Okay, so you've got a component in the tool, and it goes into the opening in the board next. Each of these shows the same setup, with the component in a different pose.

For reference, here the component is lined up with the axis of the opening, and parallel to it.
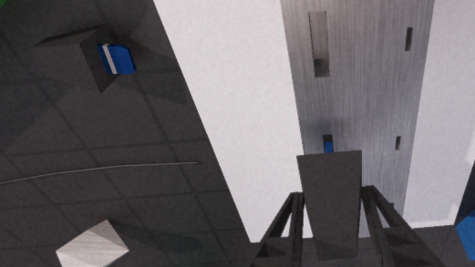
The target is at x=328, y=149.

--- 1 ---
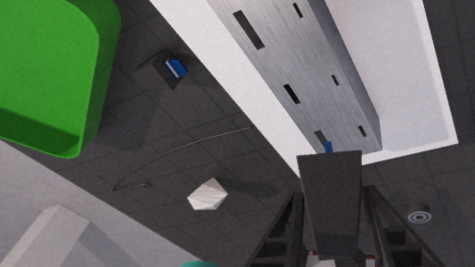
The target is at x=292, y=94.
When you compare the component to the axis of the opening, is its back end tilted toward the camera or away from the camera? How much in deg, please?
toward, 6°
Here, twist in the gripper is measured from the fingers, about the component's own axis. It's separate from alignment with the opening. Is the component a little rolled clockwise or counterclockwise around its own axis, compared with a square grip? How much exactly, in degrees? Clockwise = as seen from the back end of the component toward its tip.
0°
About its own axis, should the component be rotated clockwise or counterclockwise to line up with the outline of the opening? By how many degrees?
counterclockwise, 21°

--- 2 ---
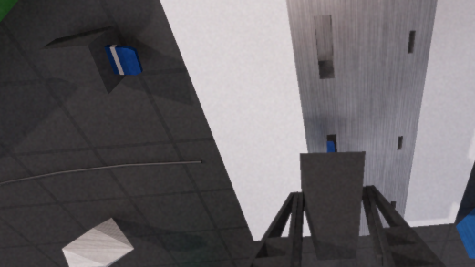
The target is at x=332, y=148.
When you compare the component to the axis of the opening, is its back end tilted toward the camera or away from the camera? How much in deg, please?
0°
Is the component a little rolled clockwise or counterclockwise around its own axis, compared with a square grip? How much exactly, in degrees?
clockwise, 5°
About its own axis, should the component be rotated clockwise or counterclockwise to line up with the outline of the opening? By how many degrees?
counterclockwise, 5°

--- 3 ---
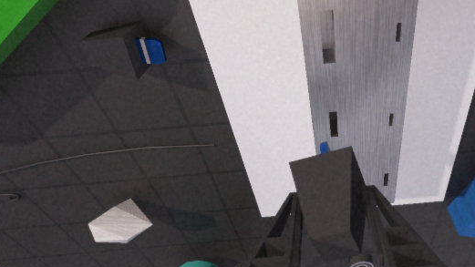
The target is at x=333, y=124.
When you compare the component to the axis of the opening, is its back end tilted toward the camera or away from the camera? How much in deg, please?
0°
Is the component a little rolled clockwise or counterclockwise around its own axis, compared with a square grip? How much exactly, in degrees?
counterclockwise, 13°
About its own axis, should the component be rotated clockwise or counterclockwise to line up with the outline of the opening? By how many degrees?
clockwise, 13°

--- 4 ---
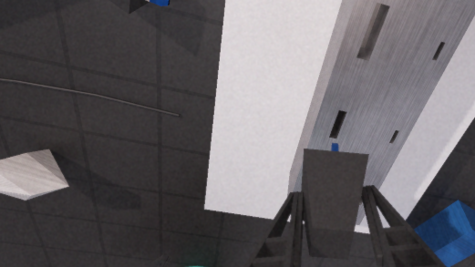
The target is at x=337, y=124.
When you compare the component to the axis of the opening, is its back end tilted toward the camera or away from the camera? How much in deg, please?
toward, 1°
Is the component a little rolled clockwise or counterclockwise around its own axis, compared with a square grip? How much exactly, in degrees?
clockwise, 9°
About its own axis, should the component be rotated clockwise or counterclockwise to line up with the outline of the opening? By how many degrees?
clockwise, 11°

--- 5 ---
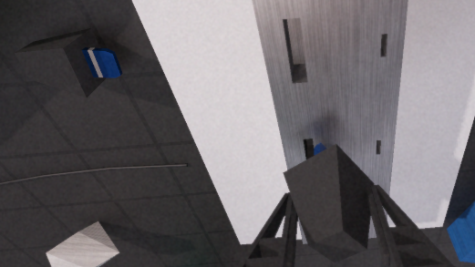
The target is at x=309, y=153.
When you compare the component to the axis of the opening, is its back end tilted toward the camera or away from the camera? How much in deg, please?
0°
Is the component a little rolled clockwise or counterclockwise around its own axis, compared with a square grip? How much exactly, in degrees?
counterclockwise, 30°
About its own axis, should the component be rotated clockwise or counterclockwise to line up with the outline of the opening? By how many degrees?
clockwise, 30°
